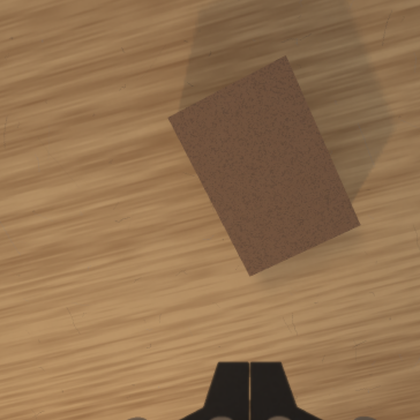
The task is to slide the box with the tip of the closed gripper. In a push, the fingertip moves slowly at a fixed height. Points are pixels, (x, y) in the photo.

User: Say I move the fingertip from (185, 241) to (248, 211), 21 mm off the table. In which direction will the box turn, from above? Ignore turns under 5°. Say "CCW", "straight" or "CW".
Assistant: CCW
